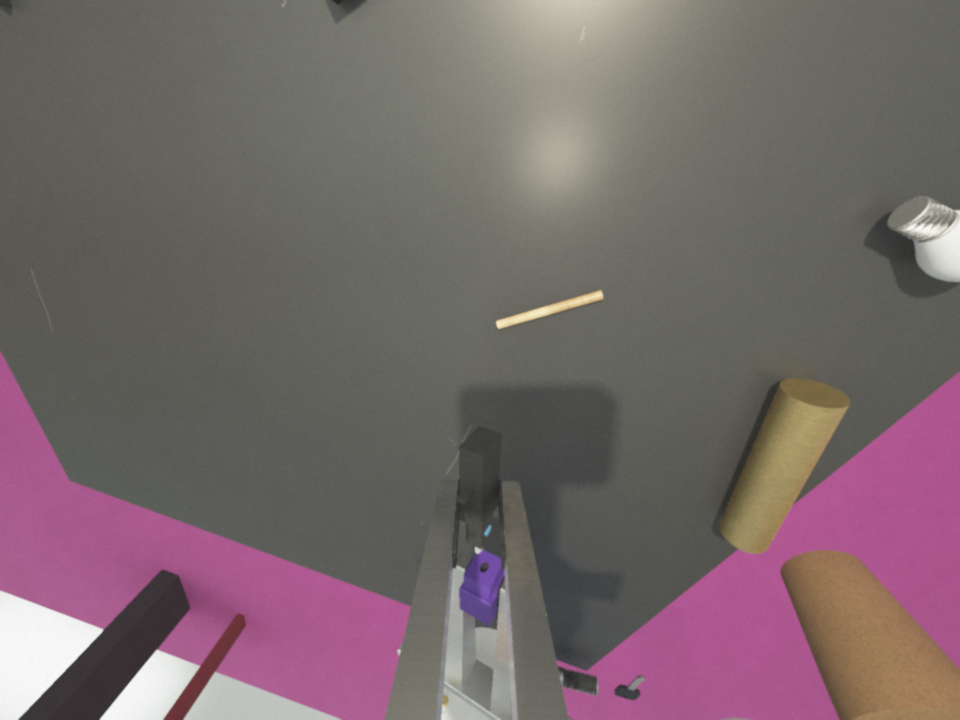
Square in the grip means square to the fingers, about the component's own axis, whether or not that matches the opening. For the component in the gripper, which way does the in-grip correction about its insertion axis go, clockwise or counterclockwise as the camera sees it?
counterclockwise
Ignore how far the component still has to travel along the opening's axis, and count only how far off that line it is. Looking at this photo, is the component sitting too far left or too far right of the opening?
It's sitting too far left.
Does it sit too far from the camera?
No.
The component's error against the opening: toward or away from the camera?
Toward
